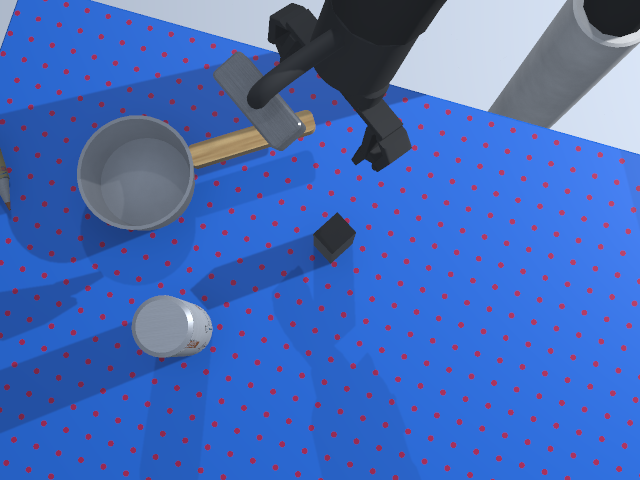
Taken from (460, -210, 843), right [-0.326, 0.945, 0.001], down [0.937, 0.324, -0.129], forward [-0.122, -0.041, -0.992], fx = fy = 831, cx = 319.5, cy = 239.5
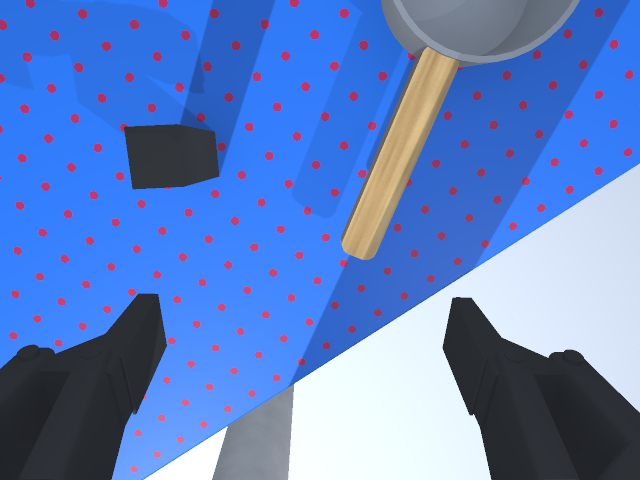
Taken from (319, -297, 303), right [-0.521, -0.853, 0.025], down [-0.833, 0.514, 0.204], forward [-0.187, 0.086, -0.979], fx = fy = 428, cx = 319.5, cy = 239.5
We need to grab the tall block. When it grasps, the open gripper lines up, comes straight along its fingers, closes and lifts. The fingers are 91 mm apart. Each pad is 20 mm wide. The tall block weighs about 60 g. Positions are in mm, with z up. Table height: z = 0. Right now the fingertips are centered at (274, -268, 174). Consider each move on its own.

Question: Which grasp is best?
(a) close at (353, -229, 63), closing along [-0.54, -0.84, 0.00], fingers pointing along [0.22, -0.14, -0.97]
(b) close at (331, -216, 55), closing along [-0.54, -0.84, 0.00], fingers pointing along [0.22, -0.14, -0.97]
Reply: (a)
